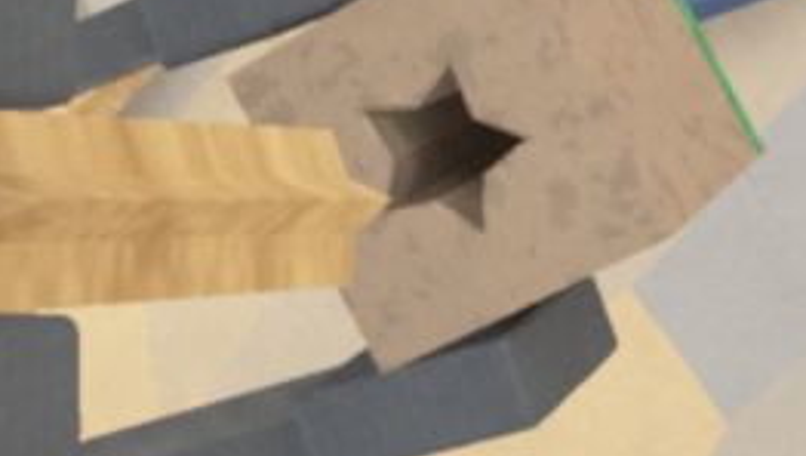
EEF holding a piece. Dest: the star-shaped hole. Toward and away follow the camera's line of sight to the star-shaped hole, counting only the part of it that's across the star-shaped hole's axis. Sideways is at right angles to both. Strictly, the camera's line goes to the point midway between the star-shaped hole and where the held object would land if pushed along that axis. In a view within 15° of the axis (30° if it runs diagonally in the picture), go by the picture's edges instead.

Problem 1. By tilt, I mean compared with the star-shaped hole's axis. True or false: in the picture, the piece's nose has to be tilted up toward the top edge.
True

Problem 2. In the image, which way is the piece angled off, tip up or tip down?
Tip down

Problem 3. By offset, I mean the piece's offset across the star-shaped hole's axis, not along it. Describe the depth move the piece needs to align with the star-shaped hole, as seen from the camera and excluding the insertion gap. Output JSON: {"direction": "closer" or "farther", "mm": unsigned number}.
{"direction": "closer", "mm": 9}

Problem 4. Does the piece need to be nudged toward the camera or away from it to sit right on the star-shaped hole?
Toward it
